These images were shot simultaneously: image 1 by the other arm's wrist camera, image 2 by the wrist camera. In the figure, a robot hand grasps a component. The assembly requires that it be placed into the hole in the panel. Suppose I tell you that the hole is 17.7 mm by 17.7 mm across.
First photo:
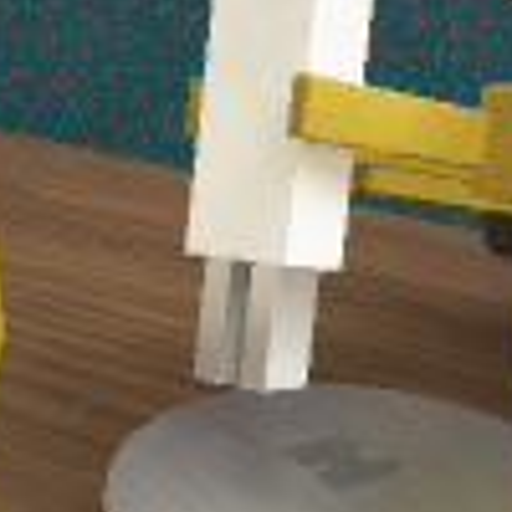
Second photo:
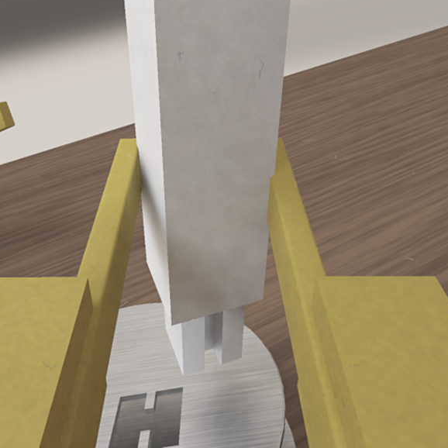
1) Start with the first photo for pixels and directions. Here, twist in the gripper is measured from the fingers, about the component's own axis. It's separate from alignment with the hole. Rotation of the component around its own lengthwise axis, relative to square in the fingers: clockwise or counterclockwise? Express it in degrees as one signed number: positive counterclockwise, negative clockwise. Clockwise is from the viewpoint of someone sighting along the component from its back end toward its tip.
20

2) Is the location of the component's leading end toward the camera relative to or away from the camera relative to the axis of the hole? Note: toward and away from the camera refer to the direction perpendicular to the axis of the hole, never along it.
away

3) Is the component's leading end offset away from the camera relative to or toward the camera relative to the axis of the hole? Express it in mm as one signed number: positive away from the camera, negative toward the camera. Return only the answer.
5.5

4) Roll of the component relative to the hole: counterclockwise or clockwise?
counterclockwise

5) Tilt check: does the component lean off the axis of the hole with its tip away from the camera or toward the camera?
toward

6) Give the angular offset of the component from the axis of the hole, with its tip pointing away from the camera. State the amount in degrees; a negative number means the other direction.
-17

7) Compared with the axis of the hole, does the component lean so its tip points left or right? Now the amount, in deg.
1° left

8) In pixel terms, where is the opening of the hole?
[343, 460]

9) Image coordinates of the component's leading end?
[250, 383]

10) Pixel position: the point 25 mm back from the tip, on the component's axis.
[265, 251]

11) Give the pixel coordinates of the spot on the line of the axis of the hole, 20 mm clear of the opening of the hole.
[355, 362]

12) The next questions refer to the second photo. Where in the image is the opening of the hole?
[147, 419]

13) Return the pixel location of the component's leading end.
[202, 344]

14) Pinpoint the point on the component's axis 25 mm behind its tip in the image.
[202, 274]

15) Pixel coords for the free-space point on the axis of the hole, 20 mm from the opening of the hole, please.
[125, 356]

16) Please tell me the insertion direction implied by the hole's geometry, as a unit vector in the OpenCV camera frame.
[0.22, 0.92, 0.32]

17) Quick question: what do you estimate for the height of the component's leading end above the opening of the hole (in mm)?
11.3

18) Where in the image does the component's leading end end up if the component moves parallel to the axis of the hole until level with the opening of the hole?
[211, 377]

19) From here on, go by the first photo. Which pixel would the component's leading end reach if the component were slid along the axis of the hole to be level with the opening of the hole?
[245, 436]

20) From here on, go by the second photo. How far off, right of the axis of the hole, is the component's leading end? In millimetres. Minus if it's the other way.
18.9

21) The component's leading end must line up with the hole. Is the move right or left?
left
